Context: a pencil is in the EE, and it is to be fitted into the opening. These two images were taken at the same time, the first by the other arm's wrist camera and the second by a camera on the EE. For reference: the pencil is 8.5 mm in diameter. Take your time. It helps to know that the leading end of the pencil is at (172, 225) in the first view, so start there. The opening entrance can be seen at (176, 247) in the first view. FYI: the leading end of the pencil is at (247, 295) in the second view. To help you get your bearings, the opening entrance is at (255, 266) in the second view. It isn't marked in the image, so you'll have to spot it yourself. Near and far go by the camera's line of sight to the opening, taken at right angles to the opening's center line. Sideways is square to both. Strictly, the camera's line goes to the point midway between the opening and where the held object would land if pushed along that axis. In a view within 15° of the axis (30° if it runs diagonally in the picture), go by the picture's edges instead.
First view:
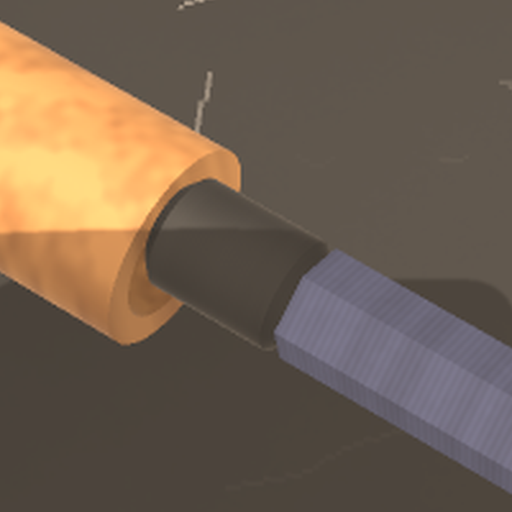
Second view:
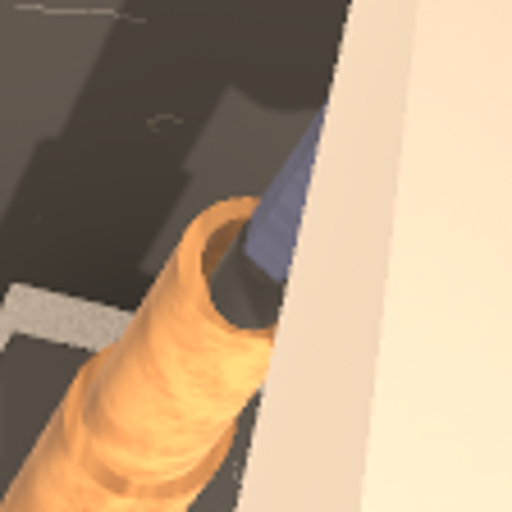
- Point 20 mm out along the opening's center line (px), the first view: (414, 385)
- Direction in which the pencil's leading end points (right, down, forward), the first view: [-0.85, -0.48, 0.21]
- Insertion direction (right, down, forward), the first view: [-0.85, -0.48, 0.21]
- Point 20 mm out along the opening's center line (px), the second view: (322, 168)
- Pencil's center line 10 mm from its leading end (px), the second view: (280, 248)
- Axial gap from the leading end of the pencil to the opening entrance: 0 mm
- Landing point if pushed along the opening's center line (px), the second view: (247, 295)
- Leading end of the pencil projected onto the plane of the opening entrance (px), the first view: (171, 224)
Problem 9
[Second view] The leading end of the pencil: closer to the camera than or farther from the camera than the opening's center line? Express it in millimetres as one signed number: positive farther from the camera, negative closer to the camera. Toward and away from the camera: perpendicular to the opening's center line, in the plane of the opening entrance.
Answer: -3
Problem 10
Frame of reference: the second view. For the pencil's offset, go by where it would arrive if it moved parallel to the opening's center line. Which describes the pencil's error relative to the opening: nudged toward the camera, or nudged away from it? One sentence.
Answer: It's nudged toward the camera.
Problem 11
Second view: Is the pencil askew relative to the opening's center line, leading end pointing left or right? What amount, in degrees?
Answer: 0.0°
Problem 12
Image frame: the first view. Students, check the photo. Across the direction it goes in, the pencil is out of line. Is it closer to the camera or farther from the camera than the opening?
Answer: Closer
